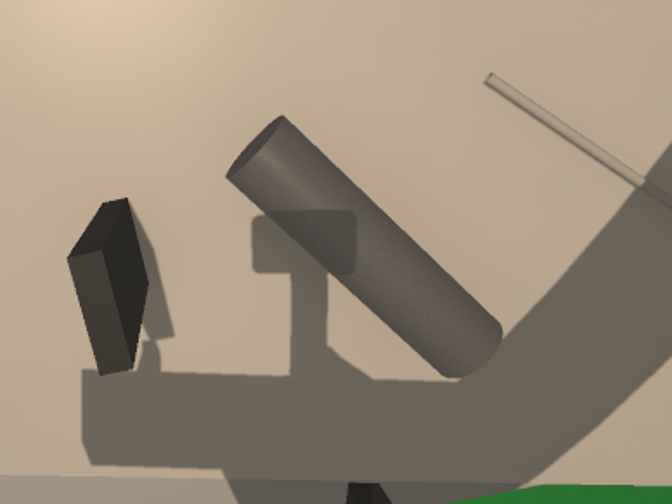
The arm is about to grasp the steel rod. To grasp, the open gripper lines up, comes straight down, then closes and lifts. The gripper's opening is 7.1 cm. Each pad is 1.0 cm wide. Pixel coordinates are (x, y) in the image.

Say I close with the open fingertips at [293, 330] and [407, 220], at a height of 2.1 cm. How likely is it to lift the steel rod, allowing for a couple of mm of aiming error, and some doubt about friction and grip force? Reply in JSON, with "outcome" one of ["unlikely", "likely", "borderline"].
{"outcome": "borderline"}
